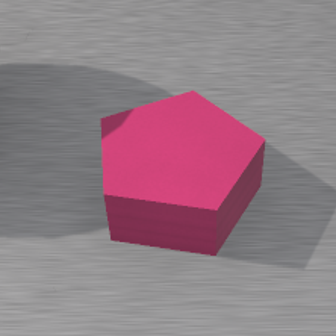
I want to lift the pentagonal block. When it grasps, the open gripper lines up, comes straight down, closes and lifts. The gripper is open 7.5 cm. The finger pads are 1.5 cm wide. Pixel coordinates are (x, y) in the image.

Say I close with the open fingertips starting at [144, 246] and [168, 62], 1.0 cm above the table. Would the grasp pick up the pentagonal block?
Yes
